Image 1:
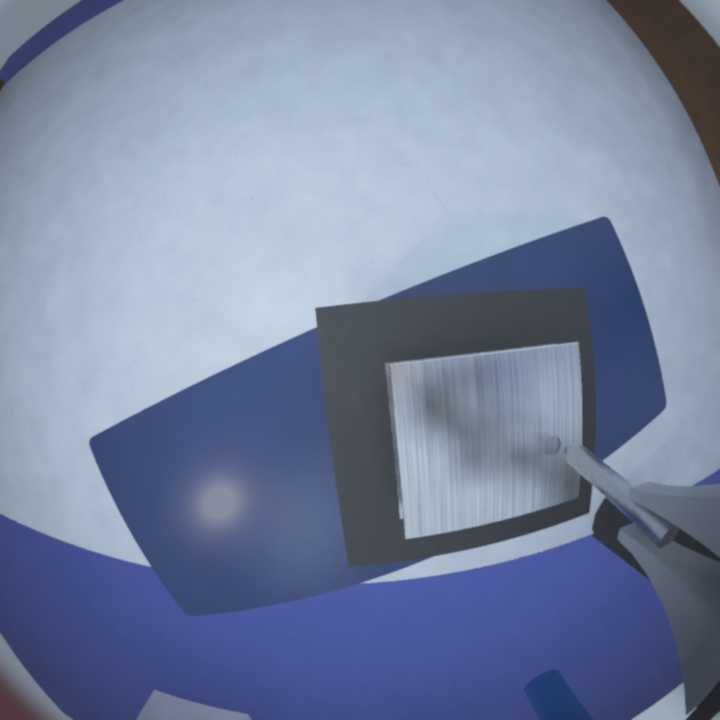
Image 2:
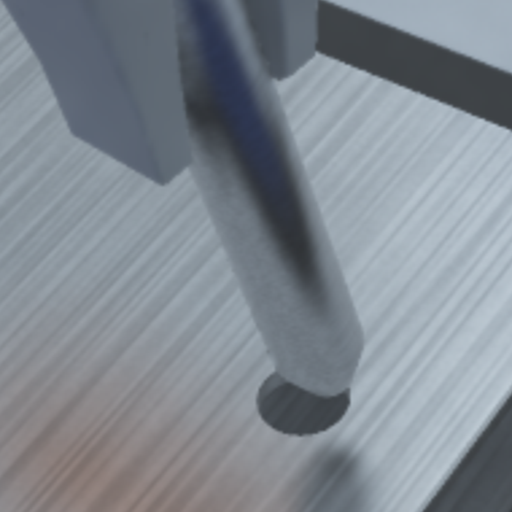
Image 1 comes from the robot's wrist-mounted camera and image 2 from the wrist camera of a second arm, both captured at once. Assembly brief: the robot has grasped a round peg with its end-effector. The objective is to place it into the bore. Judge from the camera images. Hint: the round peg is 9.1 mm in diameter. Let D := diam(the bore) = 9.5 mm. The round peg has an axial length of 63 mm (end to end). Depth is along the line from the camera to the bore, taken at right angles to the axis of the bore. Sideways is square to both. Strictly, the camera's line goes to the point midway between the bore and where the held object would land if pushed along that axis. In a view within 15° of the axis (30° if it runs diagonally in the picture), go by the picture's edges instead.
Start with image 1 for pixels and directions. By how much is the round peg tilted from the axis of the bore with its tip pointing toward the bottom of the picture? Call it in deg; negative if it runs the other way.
-10
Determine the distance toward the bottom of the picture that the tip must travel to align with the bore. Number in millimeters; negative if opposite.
+2
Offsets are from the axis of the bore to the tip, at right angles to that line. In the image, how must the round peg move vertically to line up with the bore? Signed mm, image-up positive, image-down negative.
-2 mm
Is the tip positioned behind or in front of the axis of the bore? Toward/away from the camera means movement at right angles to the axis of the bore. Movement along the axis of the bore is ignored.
Behind
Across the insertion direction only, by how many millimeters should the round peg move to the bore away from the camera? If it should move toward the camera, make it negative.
-4 mm
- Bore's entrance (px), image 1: (552, 445)
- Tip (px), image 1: (568, 448)
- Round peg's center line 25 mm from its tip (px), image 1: (602, 477)
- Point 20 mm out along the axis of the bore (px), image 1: (579, 457)
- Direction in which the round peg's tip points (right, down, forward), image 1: [0.00, -0.20, 0.98]
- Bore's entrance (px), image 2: (303, 398)
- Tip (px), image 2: (328, 374)
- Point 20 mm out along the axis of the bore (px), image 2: (285, 265)
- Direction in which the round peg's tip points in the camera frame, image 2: [0.17, 0.52, 0.84]
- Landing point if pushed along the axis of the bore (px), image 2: (334, 418)
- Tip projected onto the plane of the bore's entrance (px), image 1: (559, 445)
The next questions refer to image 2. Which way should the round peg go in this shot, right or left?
It should go left.
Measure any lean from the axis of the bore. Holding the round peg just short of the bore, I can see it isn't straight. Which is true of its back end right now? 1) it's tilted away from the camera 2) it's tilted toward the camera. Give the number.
2
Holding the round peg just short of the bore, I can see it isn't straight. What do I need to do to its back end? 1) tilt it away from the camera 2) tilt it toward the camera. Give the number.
1
